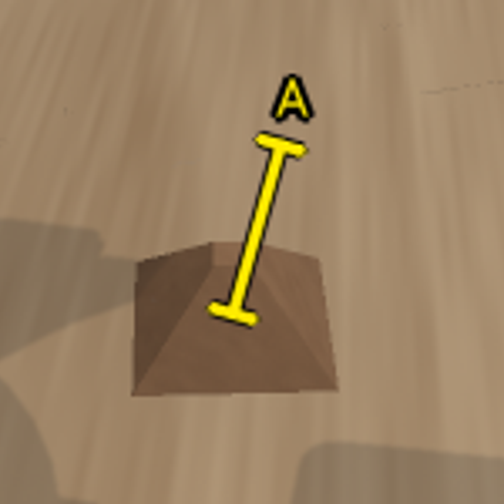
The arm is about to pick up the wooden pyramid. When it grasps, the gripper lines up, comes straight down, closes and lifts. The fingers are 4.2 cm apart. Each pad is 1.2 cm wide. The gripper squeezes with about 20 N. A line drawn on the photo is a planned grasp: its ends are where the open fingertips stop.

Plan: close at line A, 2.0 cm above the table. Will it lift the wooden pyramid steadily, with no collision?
No.
